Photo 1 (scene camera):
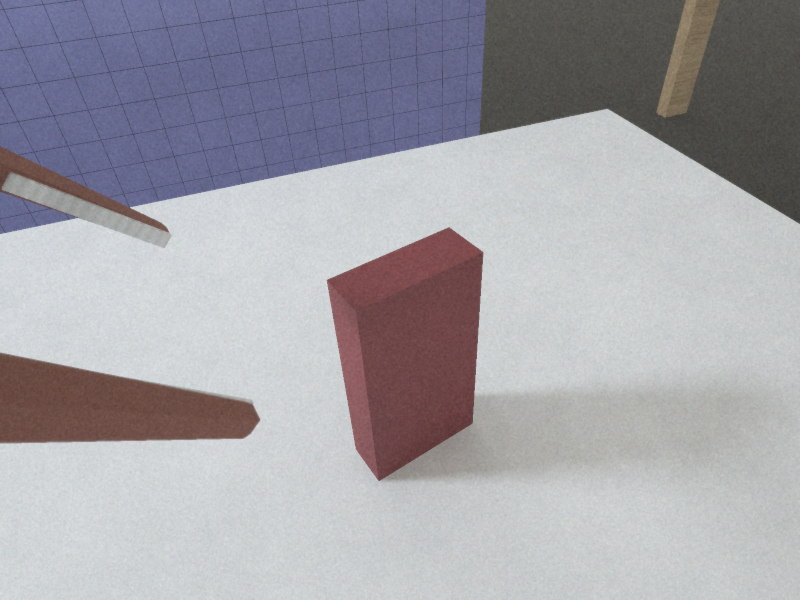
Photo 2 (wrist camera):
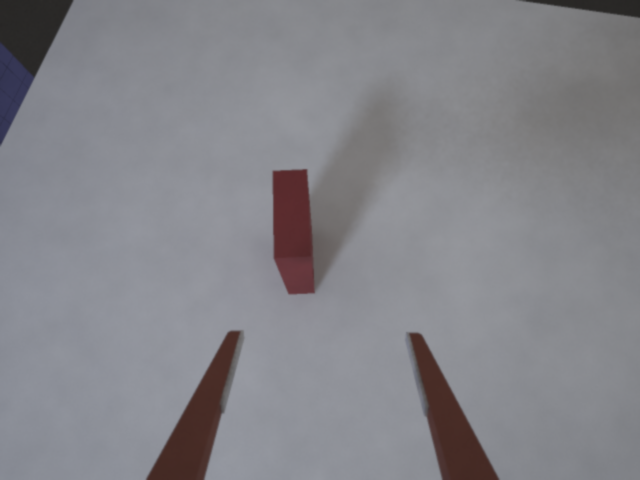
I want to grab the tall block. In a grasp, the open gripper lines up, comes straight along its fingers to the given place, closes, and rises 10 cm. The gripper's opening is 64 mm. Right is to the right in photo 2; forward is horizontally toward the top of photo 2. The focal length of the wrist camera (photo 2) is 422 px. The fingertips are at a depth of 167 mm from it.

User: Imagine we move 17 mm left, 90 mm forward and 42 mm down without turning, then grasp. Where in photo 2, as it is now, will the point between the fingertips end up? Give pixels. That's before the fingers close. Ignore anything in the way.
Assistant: (293, 178)

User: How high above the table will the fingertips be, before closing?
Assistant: 74 mm

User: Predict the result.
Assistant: It's held firmly, and lifts cleanly.

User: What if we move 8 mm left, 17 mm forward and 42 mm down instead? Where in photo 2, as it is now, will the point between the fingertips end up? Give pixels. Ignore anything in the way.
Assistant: (308, 308)

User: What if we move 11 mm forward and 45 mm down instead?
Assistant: (324, 321)

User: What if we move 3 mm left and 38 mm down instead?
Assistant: (317, 343)
